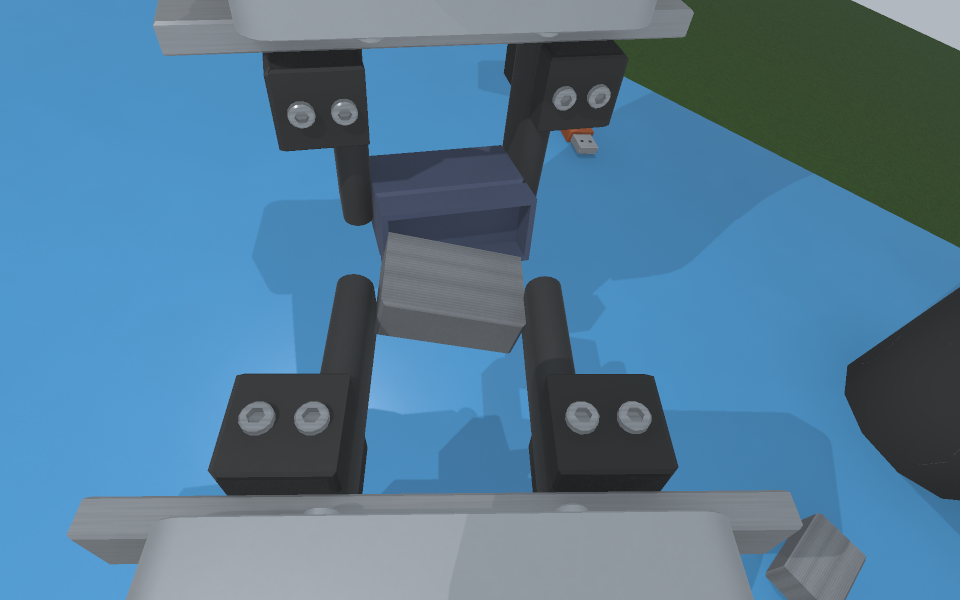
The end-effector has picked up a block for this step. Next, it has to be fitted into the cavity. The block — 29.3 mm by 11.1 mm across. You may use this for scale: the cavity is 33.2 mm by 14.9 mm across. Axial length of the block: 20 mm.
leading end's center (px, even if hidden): [450, 259]
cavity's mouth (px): [460, 239]
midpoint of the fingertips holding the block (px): [450, 301]
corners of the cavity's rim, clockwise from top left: [387, 221], [530, 205], [524, 256], [391, 274]
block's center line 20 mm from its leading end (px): [449, 330]
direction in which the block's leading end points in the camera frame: [-0.03, -0.76, 0.65]
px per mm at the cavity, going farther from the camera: 3.4
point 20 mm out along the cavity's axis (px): [484, 295]
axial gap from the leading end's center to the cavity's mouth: 0.0065 m
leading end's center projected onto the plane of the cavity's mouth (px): [443, 242]
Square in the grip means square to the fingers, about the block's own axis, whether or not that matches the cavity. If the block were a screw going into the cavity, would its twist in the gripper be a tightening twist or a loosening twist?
It would be a tightening twist of 14 degrees.
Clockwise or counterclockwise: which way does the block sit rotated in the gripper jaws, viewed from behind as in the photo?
Clockwise
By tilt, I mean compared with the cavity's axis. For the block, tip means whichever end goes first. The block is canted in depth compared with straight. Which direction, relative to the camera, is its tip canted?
Toward the camera
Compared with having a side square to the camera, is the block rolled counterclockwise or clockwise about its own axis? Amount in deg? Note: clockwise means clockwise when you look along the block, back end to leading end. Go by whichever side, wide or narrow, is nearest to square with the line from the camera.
clockwise, 14 degrees
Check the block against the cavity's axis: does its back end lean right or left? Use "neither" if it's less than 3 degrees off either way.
left
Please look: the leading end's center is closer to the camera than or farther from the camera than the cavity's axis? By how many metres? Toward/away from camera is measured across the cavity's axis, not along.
closer, 0.0012 m
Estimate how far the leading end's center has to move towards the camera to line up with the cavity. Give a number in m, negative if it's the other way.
-0.0012
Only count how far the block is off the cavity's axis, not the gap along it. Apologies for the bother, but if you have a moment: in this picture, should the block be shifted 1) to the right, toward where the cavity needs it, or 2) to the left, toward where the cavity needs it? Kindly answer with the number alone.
1
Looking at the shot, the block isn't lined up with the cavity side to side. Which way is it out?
Left
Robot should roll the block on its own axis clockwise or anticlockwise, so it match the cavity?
anticlockwise
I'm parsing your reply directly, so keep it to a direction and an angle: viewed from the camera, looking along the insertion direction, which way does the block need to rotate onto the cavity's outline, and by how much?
counterclockwise 12°
